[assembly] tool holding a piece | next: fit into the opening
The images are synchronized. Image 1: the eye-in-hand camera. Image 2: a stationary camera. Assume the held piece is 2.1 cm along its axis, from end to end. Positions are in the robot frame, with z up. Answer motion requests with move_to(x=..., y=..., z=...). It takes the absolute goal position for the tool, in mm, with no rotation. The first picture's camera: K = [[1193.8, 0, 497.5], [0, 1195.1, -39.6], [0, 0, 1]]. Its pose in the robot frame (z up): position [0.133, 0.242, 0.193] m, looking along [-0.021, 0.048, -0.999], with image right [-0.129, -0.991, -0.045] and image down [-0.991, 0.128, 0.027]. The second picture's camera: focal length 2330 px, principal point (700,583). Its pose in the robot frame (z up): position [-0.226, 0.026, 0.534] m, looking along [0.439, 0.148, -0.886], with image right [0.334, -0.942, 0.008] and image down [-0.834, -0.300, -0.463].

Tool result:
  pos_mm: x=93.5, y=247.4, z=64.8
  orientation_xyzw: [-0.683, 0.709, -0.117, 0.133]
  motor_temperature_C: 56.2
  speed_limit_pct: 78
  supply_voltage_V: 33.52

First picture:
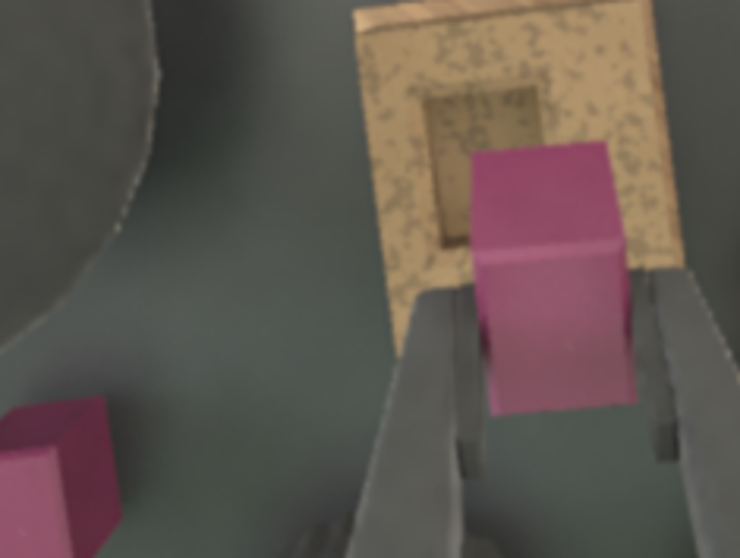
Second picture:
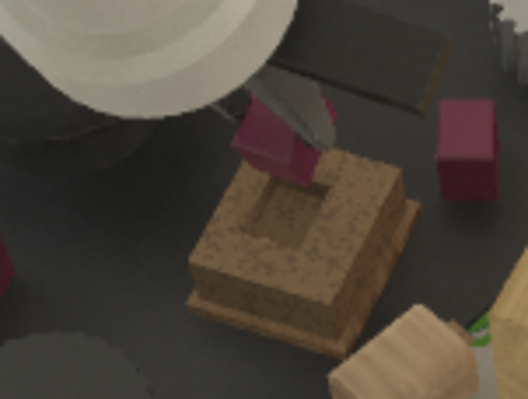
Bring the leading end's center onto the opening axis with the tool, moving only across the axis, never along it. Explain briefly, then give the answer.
Now at x=93.5, y=247.4, z=64.8
Move by x=0.4, y=8.5, z=0.0
x: 93.5 + 0.4 = 93.9
y: 247.4 + 8.5 = 255.9
z: 64.8 + 0.0 = 64.8
Final answer: move_to(x=93.9, y=255.9, z=64.8)

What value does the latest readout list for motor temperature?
56.2 C

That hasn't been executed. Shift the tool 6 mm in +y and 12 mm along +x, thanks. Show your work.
Now at x=93.5, y=247.4, z=64.8
Move by x=12.0, y=6.0, z=0.0
x: 93.5 + 12.0 = 105.5
y: 247.4 + 6.0 = 253.4
z: 64.8 + 0.0 = 64.8
Final answer: move_to(x=105.5, y=253.4, z=64.8)
